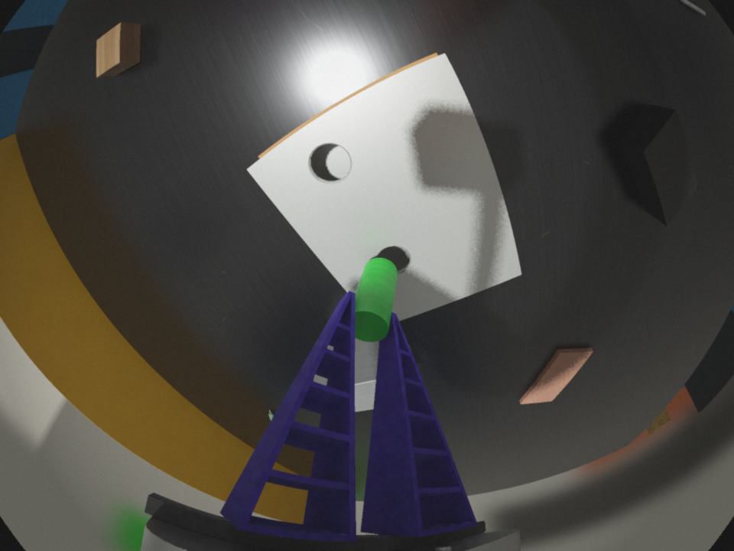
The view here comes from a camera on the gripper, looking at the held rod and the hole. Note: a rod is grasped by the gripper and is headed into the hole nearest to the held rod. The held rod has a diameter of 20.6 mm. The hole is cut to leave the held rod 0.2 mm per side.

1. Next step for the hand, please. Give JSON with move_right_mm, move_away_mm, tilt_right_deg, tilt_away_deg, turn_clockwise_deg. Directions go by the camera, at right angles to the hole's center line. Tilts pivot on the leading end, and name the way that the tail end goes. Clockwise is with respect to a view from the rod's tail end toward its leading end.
{"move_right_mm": 8.4, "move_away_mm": -2.2, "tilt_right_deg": 8, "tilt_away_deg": 6, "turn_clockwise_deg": 0}
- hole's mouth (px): (393, 260)
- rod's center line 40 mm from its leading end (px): (369, 318)
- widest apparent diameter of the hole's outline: 34 px
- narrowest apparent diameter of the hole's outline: 27 px
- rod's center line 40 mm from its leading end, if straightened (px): (380, 324)
